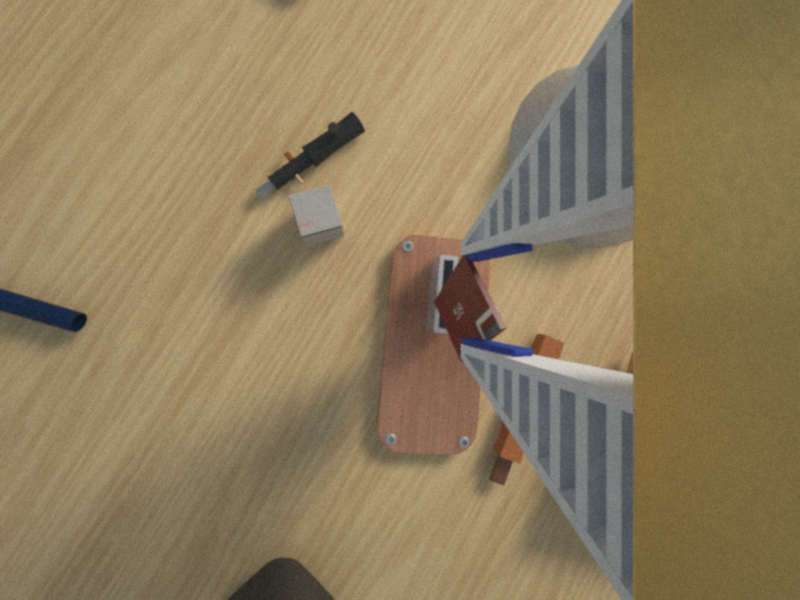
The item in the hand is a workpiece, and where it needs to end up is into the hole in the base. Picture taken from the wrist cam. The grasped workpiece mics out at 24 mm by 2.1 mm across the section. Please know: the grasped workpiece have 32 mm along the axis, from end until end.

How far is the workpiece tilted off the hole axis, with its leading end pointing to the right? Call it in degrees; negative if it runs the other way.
-3
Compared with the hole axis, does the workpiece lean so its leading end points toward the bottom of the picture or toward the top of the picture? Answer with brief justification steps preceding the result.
Leading end at (449, 330)
30 mm back along its center line: (481, 293)
If it were straight, that would be at (478, 338)
The difference has a component of 44.6 px toward the top of the picture
At about 3.62 px/mm, that's 44.6 / 3.62 = 12.3 mm
Its tail end leans asin(12.3 / 30) = 24° that way, so its leading end points toward the bottom of the picture
Answer: down
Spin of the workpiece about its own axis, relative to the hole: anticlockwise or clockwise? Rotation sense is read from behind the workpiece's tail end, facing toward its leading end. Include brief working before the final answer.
Across its leading end, its midline runs from (436, 301) to (463, 361)
Matched to the hole, that would run from (448, 300) to (450, 363)
So it's rolled about 22° anticlockwise
Answer: anticlockwise
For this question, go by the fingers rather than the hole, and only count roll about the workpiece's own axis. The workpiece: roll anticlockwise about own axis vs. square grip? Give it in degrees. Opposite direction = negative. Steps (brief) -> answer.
Across its leading end, its midline runs from (436, 301) to (463, 361)
Square in the fingers, that would run from (444, 299) to (454, 363)
So it's rolled about 16° anticlockwise
Answer: 16
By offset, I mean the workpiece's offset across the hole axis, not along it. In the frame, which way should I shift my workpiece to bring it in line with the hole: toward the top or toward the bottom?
top
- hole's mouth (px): (446, 294)
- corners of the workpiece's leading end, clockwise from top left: (433, 301), (438, 300), (465, 361), (460, 362)
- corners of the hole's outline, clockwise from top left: (444, 259), (453, 260), (448, 329), (438, 328)
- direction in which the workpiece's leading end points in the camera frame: [-0.18, 0.43, 0.89]
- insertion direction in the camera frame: [-0.13, 0.02, 0.99]
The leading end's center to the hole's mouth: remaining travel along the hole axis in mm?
Can't tell exactly when looking along the axis: roughly 0 to 13 mm. A look from the side would settle it.
